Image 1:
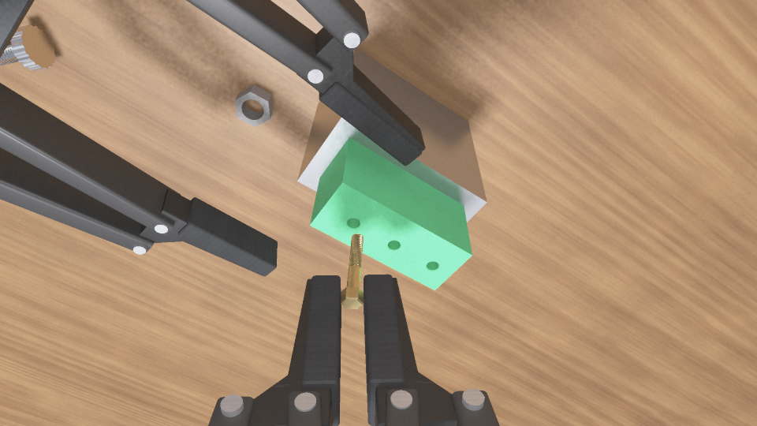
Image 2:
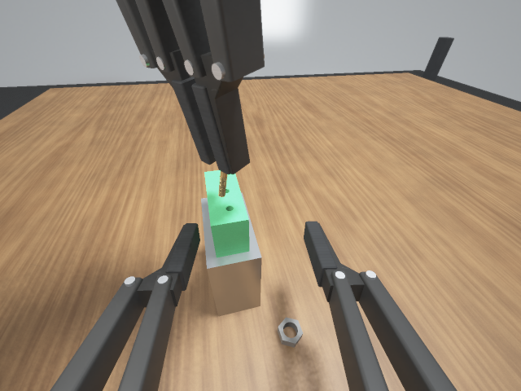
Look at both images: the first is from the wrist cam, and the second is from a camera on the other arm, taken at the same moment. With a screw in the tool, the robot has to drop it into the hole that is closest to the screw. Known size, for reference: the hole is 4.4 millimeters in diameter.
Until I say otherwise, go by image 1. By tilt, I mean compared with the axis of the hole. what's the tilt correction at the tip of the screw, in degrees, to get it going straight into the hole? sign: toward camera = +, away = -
-12°
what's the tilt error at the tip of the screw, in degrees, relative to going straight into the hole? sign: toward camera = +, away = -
+12°
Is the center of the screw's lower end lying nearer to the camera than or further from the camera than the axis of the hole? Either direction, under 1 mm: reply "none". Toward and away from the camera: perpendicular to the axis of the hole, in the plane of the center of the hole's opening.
nearer
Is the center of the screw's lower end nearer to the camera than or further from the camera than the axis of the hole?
nearer
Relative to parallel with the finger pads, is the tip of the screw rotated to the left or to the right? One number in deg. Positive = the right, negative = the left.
+5
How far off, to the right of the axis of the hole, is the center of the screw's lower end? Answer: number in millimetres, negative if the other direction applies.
+1.8
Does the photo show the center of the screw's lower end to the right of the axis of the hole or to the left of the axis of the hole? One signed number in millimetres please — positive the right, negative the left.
+1.8
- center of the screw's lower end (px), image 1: [357, 237]
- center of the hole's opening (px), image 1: [353, 223]
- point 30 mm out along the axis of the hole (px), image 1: [346, 287]
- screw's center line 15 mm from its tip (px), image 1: [354, 276]
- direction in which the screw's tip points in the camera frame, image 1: [0.06, -0.76, 0.65]
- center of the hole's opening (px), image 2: [229, 208]
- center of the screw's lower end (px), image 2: [221, 195]
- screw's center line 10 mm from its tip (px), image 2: [223, 179]
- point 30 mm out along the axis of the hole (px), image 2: [225, 165]
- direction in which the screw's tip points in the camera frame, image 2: [-0.17, 0.84, 0.52]
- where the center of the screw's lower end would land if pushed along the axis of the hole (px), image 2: [223, 209]
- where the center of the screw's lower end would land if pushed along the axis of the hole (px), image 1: [359, 216]
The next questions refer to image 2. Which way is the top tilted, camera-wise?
Away from the camera.
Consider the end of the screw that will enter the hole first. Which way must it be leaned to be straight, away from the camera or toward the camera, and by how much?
Away from the camera, 7°
